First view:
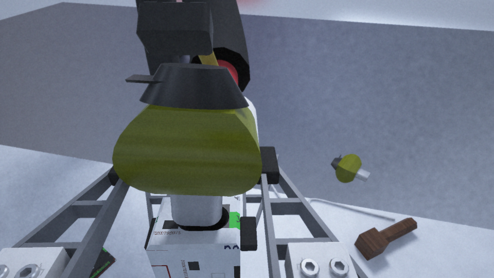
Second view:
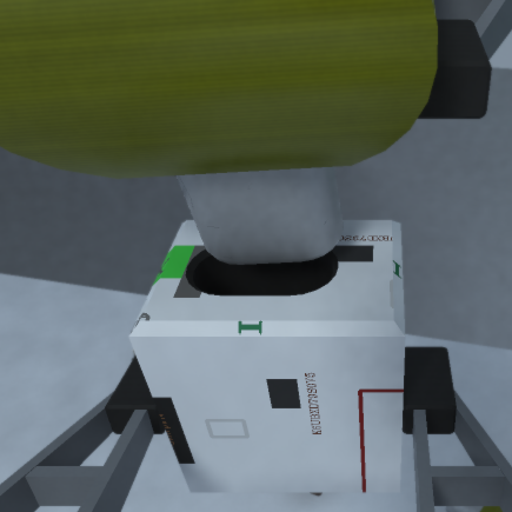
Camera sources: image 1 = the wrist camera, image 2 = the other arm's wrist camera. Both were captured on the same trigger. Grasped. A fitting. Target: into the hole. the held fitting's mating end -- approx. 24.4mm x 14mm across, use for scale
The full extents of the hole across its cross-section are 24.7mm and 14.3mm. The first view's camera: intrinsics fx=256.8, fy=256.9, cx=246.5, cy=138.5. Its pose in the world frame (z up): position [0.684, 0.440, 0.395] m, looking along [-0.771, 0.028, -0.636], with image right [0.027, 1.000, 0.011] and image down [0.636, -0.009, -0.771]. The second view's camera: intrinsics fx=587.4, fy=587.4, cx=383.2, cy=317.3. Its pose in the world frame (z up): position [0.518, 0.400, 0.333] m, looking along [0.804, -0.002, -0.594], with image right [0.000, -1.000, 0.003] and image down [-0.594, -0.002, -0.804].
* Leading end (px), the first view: (197, 216)
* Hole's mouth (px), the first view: (203, 217)
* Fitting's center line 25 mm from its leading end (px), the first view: (196, 173)
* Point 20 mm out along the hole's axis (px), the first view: (199, 189)
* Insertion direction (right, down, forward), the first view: [-0.01, 0.83, 0.56]
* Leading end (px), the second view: (274, 236)
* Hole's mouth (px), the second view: (262, 266)
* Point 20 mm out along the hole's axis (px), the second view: (245, 161)
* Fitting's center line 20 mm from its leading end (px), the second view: (247, 136)
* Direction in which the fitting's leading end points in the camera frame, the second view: [0.06, 0.64, 0.77]
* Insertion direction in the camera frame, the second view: [0.00, 0.75, 0.66]
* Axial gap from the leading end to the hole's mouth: 4.5 mm
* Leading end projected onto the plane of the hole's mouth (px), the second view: (277, 257)
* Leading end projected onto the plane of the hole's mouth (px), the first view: (198, 221)
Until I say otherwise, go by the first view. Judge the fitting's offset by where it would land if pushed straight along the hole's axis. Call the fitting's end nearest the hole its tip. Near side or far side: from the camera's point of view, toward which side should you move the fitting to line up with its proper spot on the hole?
Far side
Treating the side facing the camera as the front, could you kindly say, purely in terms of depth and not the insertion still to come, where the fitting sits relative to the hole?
In front of it
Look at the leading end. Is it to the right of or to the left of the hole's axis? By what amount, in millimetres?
2.9 mm left
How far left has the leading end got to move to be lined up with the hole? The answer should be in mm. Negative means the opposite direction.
-2.9
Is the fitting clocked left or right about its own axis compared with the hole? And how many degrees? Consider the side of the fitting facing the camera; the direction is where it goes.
0.0°
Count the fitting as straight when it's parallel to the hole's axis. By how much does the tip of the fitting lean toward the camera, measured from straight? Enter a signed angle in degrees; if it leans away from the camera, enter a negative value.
7.5°
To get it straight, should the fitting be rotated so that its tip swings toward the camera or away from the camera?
Away from the camera
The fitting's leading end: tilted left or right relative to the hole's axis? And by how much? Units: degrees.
5.4° left
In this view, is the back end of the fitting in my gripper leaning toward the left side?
No
